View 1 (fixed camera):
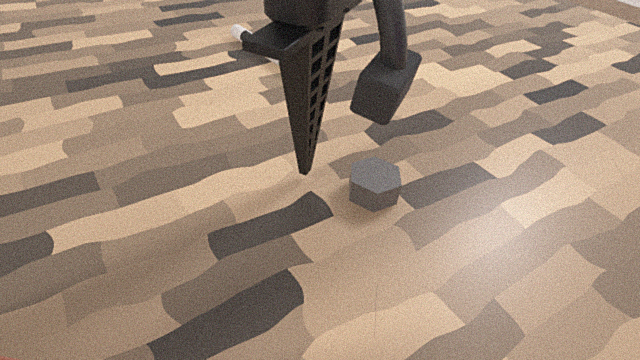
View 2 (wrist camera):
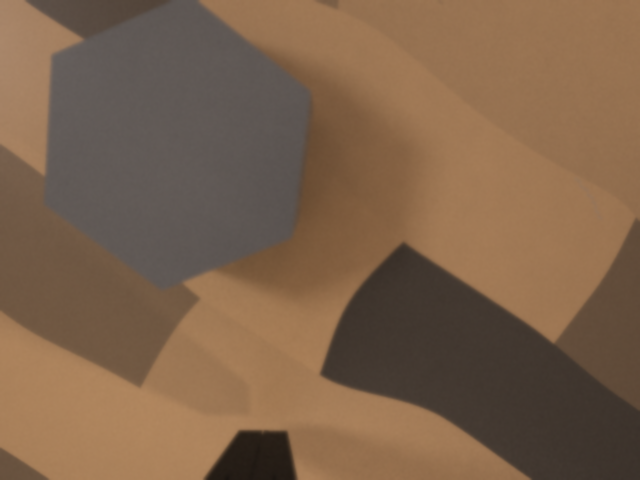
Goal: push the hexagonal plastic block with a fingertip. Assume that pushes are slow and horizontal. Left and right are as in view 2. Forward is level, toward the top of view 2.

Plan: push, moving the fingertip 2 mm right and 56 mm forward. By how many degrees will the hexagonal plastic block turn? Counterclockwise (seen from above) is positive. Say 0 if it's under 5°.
32
